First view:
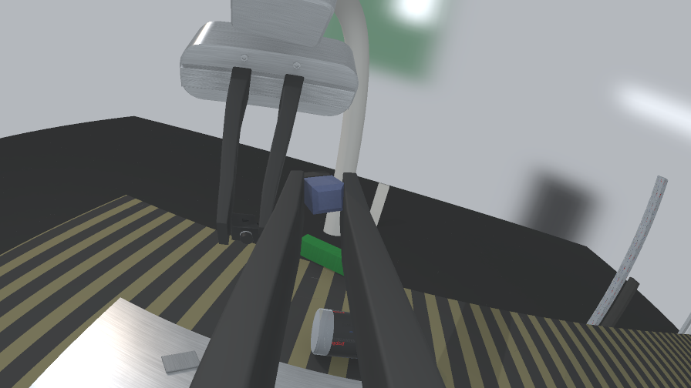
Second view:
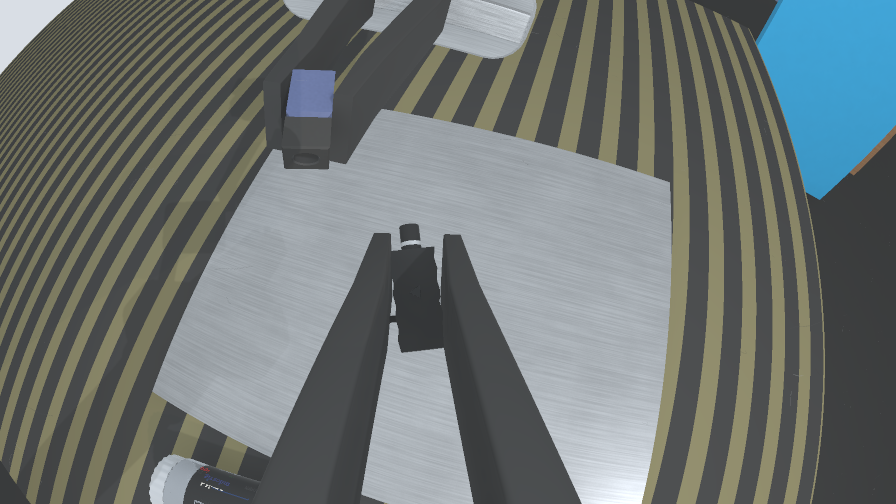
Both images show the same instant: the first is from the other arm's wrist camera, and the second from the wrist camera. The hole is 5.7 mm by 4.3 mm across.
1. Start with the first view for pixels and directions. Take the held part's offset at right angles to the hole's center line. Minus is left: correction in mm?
31.4 mm
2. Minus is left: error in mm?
-31.4 mm
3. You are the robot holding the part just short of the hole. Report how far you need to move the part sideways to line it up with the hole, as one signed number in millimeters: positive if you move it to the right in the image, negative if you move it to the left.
+31.4 mm
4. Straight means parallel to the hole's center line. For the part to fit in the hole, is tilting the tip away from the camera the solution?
Yes
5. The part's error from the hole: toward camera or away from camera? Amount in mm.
Away from camera, 12.8 mm.
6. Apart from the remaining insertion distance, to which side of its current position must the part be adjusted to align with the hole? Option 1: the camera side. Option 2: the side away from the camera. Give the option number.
1
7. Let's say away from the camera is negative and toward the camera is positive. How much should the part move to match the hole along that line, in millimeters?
+12.8 mm
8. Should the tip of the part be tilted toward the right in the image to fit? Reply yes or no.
no
